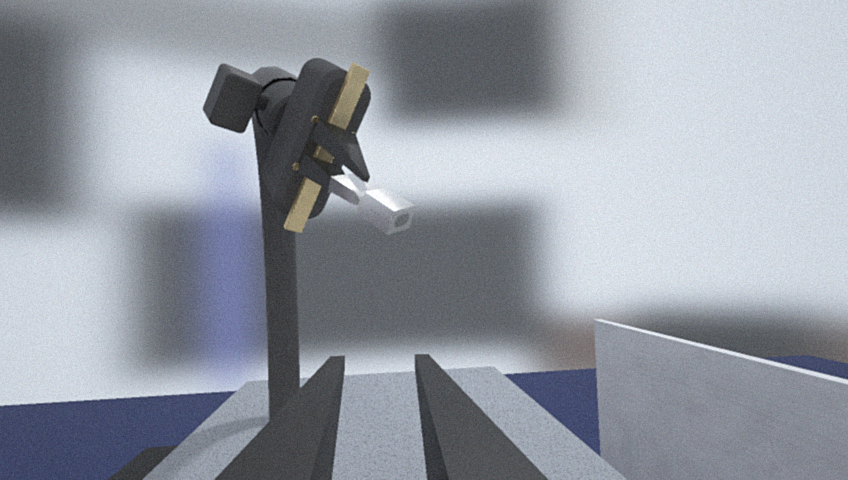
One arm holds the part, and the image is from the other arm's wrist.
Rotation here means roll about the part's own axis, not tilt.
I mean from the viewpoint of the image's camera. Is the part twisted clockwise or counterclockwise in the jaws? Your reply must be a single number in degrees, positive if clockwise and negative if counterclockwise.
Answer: -16
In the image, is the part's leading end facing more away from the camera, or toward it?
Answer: toward
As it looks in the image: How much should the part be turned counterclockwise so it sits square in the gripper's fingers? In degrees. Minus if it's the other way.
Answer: -16
